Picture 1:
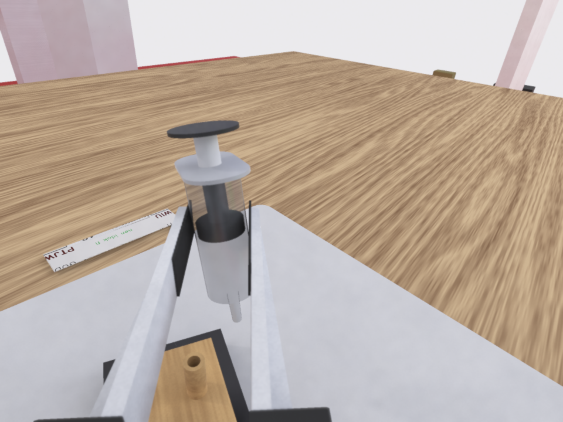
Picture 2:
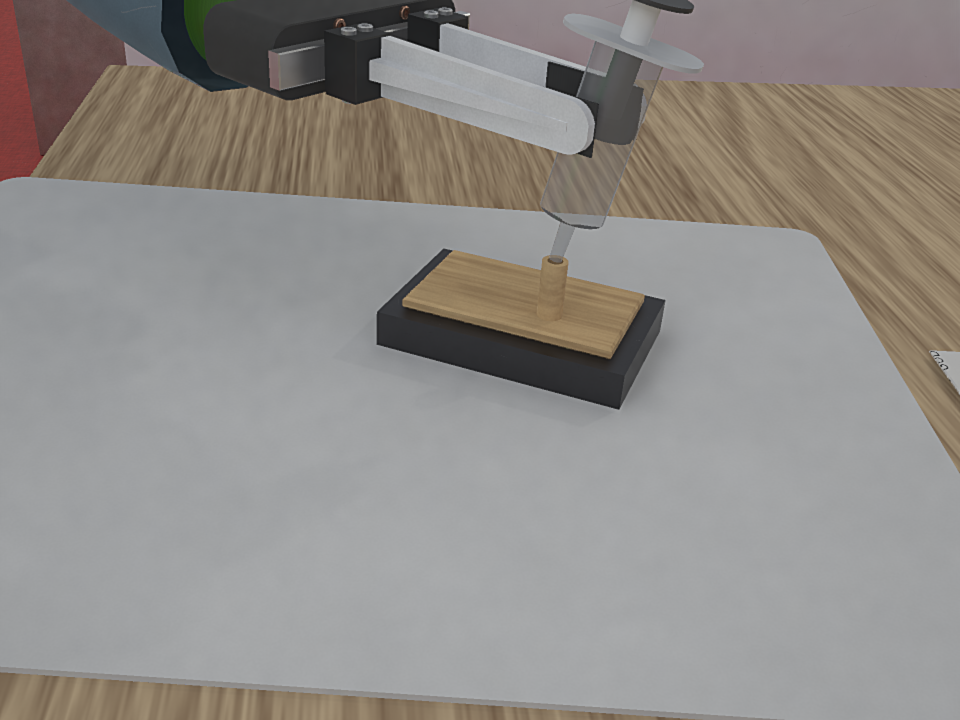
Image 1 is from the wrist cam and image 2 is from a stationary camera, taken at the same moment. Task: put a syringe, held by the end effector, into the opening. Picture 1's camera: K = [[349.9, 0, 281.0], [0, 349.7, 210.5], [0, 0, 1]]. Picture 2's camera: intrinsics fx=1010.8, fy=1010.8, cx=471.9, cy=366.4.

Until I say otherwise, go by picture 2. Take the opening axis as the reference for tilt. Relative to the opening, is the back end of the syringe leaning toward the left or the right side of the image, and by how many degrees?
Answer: Toward the right side, 12 degrees

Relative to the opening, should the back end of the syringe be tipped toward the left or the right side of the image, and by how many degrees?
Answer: Toward the left side, 12 degrees

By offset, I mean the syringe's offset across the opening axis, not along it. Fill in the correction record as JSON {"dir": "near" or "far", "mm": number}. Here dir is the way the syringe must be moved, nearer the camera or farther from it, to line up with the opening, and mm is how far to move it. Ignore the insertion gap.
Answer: {"dir": "far", "mm": 24.3}
